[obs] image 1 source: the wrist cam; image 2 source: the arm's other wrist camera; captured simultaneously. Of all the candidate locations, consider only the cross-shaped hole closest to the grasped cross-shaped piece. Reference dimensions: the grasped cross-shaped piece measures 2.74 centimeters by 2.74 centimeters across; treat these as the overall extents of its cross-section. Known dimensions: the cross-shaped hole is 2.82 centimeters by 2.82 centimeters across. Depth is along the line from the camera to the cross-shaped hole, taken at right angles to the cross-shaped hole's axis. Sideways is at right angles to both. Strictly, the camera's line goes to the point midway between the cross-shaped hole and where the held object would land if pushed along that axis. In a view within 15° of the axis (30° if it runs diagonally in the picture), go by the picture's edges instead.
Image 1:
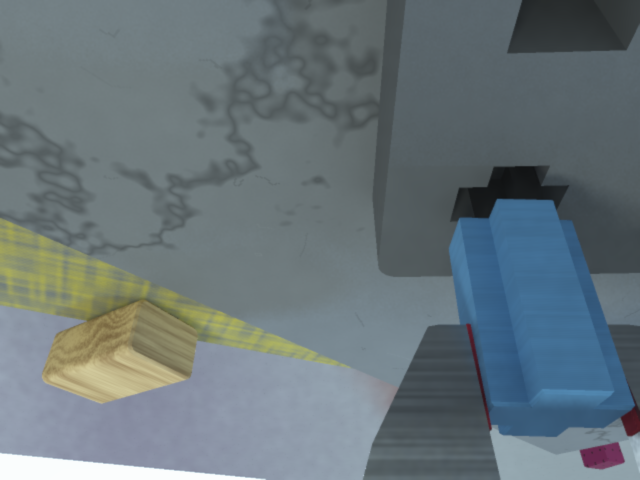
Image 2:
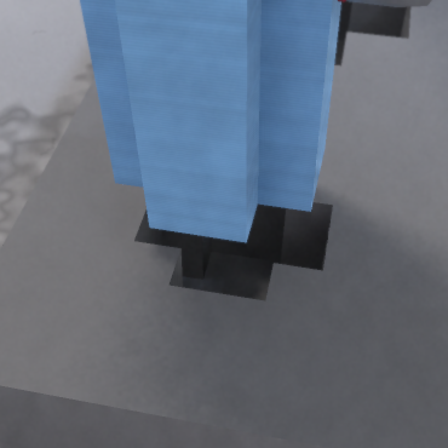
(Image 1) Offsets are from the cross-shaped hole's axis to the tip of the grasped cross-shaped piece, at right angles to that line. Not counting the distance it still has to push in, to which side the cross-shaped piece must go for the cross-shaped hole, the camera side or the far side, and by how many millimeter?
To the far side, 1.1 mm.

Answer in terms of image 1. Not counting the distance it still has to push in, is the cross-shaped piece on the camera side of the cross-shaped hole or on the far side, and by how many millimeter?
On the camera side, 1.1 mm.

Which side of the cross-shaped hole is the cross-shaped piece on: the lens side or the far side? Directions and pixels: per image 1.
the lens side

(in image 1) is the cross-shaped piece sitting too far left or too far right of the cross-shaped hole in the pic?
too far left

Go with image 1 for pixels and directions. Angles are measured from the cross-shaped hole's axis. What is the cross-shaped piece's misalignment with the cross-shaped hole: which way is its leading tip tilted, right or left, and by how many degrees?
Right, 2.0 degrees

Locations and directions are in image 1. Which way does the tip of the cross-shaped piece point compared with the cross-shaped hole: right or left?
Right

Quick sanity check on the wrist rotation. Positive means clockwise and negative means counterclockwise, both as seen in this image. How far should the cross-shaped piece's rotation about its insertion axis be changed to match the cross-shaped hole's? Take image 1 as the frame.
-1.7°

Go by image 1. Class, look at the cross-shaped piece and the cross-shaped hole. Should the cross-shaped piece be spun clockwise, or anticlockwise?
anticlockwise

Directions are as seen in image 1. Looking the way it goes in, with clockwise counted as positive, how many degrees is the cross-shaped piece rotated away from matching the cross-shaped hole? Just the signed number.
+1.7
